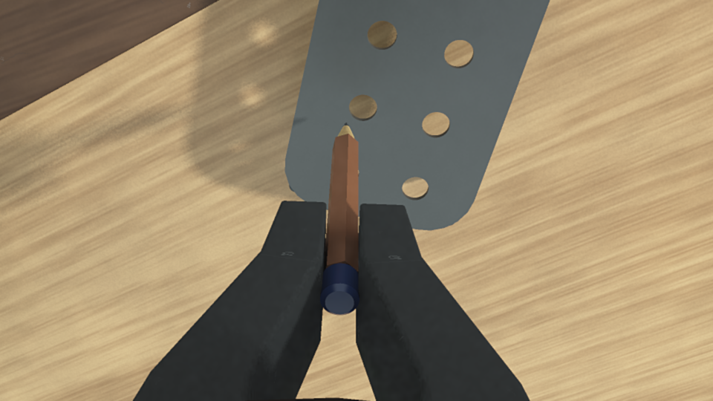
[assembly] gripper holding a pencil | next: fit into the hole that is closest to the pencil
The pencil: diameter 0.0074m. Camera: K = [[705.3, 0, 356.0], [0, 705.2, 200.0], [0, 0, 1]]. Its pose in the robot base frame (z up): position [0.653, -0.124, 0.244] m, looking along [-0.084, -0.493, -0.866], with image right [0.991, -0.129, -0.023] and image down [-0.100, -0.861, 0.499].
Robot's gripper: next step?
Shift the pencil 4.7 mm to the right. Then push it straight in.

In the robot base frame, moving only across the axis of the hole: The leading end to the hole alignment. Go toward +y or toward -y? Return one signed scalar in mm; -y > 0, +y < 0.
+0.6

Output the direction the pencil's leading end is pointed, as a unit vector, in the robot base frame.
[-0.02, -0.02, -1.00]

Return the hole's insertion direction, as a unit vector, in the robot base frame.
[0.00, 0.00, -1.00]

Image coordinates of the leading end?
[346, 123]

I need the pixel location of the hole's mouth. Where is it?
[363, 107]

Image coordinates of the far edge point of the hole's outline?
[362, 120]

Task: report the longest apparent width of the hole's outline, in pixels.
28

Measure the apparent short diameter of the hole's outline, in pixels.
26

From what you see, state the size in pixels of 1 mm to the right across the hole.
3.2

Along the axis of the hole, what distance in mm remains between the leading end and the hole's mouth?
12.0 mm

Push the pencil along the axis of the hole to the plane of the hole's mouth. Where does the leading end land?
[347, 107]
